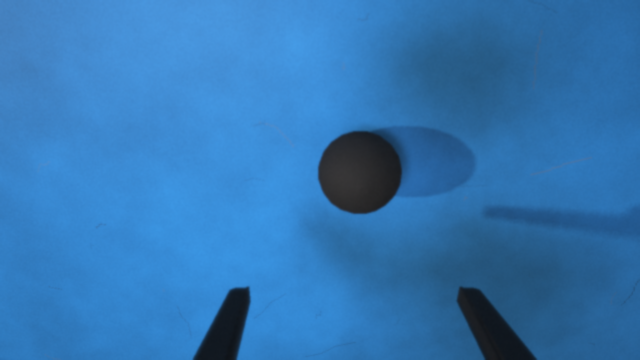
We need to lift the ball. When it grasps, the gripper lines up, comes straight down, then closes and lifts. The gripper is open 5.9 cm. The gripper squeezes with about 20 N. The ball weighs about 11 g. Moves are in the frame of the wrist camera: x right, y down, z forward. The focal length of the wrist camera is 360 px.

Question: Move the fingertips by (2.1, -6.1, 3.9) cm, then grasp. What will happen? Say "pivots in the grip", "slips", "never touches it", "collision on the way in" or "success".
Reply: never touches it

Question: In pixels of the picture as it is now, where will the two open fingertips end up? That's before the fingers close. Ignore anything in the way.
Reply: (321, 106) and (472, 106)

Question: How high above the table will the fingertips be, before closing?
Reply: 0.8 cm
